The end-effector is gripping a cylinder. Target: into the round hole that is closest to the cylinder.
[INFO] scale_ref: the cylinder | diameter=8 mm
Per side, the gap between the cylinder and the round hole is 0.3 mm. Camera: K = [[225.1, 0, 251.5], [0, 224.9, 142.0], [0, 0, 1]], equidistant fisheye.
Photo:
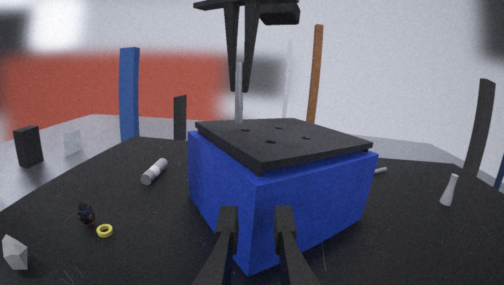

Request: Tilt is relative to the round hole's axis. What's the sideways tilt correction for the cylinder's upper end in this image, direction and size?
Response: Right, 2°

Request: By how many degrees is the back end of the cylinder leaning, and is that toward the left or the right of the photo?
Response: 2°, toward the left.

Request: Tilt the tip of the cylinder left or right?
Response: Left

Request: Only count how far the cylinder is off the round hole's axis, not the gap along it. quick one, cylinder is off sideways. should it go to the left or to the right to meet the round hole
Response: to the right

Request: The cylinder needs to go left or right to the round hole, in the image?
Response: Right
